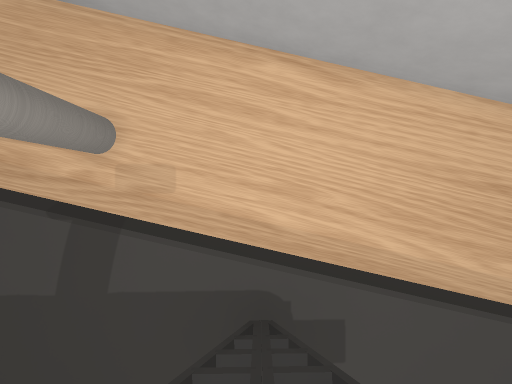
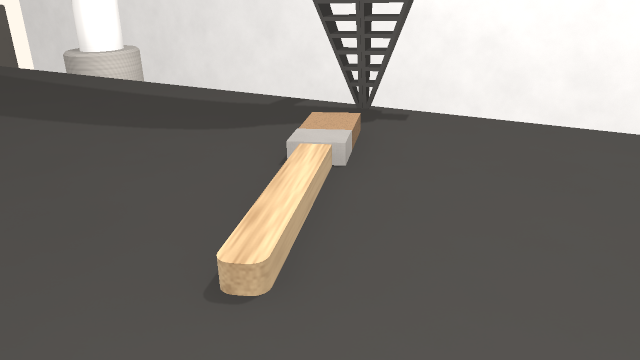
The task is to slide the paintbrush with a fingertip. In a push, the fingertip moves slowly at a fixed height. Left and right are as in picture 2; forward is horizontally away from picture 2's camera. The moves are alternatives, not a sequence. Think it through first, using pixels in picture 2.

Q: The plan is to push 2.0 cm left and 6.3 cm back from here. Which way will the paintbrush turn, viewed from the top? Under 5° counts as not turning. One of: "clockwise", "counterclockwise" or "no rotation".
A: Center of mass: (310, 162)
Path: (363, 107) to (341, 130)
Looking along the push, its line passes 0.2 cm right of the center of mass.
That leaves almost no lever to turn it.
Answer: no rotation

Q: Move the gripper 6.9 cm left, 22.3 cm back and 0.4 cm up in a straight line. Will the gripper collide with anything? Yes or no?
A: Path of the gripper's tip: (363, 107) to (219, 244)
Height above the table: 0.4 cm to 0.9 cm
After 4.5 cm, a finger hits the paintbrush at (356, 113).
Answer: Yes
